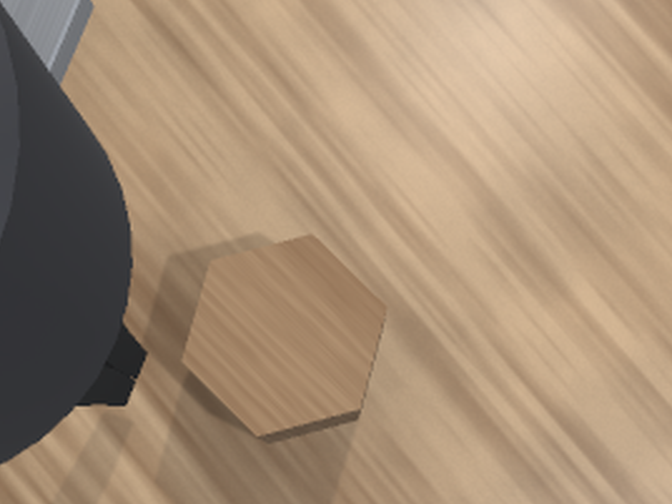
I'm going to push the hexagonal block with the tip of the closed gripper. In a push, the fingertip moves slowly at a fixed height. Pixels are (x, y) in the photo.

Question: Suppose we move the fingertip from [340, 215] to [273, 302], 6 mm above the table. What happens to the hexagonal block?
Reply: It slides, and turns counterclockwise by about 25° (seen from above).

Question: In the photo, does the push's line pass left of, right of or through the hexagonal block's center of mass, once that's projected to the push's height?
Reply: Left of it

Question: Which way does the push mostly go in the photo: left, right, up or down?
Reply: down
